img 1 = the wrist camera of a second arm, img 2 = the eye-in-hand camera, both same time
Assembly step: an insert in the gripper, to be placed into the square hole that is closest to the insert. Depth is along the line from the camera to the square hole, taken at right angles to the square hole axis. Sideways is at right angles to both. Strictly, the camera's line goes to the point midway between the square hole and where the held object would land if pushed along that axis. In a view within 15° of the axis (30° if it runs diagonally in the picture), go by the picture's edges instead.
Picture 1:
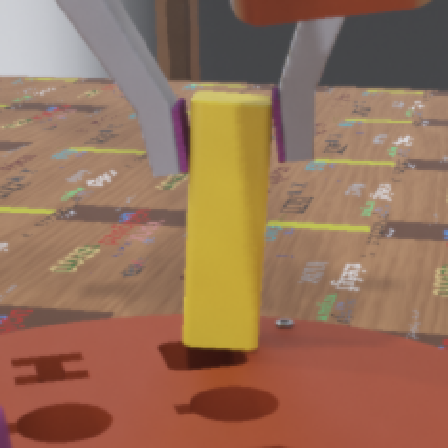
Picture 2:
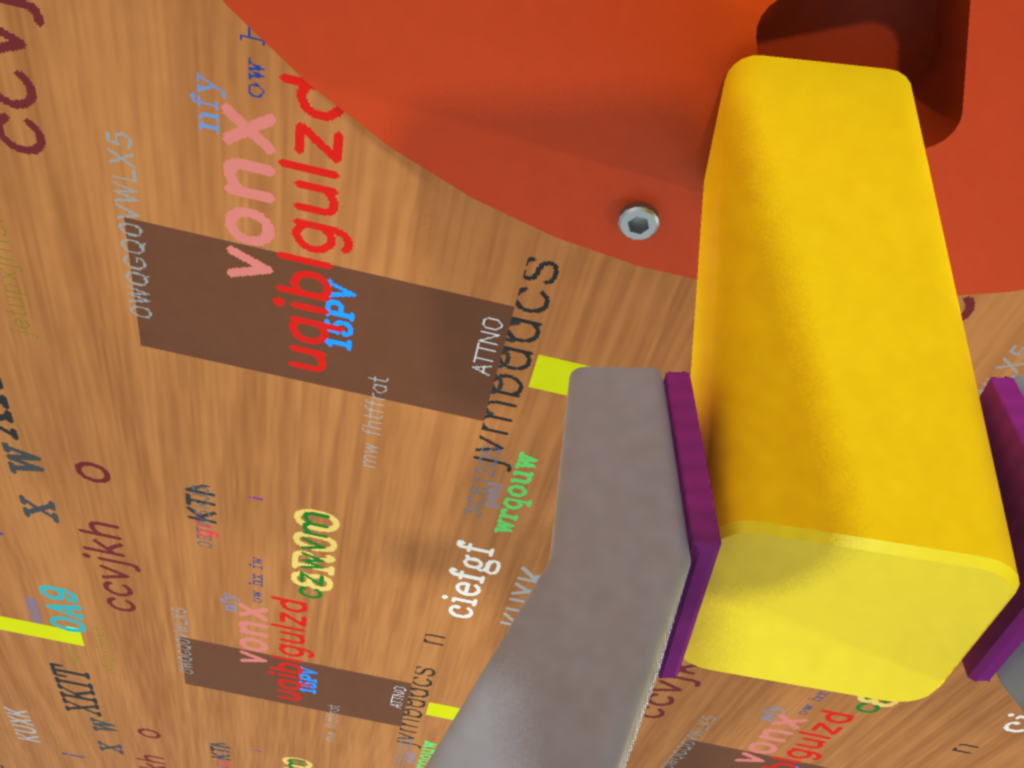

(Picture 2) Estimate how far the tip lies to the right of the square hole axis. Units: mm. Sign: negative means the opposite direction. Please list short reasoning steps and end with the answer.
Tip at [801, 140], square hole at [861, 75]
Gap along the axis ≈ 1.8 mm
Pushed straight in, it lands at [799, 132]
Its miss has a component of 72.7 px to the left
Scale that way ≈ 9.18 px/mm
Offset = 72.7 / 9.18 = 7.9 mm
Answer: -7.9
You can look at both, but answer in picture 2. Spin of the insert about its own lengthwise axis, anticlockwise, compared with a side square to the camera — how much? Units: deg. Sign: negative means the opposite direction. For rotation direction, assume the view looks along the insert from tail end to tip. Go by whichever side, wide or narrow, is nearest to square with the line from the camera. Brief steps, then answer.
Across its tip, its midline runs from [718, 131] to [885, 150]
Square to the camera, that would run from [718, 151] to [889, 129]
So it's rolled about 17° clockwise
Answer: -17
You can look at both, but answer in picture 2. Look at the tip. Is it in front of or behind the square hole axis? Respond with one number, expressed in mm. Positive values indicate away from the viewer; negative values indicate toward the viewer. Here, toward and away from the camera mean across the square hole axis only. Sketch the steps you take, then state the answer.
Picture 2: tip at [801, 140], square hole at [861, 75]
Picture 1: tip at [221, 337], square hole at [202, 353]
Let g be the gap along the axis, d the offset away from picture 2's camera, and s the offset to the right in picture 2
s ≈ -7.9 mm
In picture 2 it looks 4.7 mm out along the axis: 0.5 g + 0.87 d + 0.06 s = 4.7
In picture 1 it looks 4.4 mm out along the axis: 0.93 g + 0.34 d - 0.13 s = 4.4
Solving: g = 1.8 mm, d = 4.9 mm
Answer: 4.9
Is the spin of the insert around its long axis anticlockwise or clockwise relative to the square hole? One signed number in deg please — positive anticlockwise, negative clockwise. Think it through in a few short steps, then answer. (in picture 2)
Across its tip, its midline runs from [718, 131] to [885, 150]
Matched to the square hole, that would run from [718, 151] to [889, 129]
So it's rolled about 17° clockwise
Answer: -17
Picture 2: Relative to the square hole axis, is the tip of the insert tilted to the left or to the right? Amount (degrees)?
Right, 4°
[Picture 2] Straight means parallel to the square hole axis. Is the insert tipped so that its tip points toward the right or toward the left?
Its tip points toward the right.
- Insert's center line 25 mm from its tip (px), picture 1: [226, 250]
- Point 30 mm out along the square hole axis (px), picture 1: [199, 246]
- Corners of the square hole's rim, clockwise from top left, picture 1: [154, 343], [231, 336], [251, 363], [170, 372]
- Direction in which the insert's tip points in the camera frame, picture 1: [-0.07, 0.91, 0.41]
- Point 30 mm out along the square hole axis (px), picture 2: [907, 233]
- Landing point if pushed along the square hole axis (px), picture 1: [221, 343]
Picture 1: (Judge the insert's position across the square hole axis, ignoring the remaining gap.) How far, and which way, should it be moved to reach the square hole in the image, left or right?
5.5 mm left
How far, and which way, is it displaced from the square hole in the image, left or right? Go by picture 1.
5.5 mm right
